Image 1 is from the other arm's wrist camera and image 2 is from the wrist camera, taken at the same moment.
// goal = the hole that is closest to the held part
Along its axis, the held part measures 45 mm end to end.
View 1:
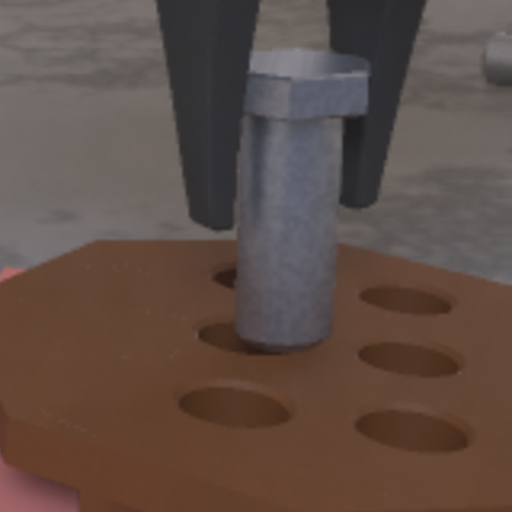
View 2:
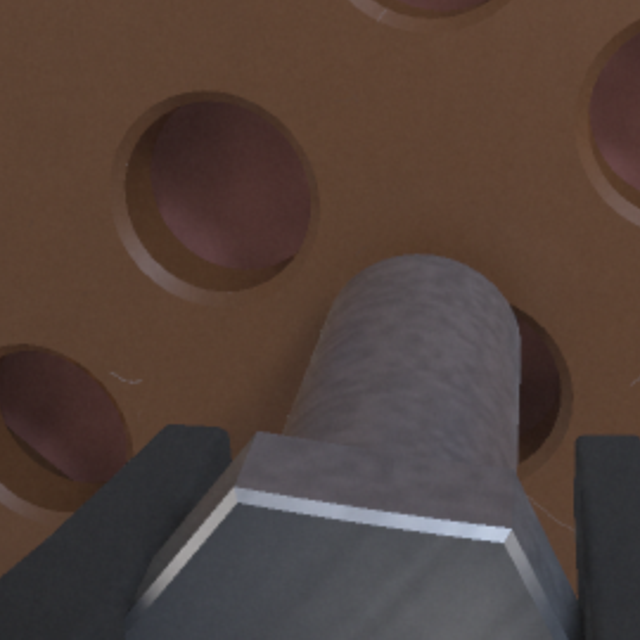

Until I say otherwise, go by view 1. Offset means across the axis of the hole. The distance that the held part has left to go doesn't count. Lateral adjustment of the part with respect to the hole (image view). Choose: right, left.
Left
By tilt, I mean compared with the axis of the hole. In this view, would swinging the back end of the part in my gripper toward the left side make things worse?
Yes
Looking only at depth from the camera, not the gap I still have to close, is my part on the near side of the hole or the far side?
It's on the near side.
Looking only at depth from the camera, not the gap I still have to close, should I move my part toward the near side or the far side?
Toward the far side.
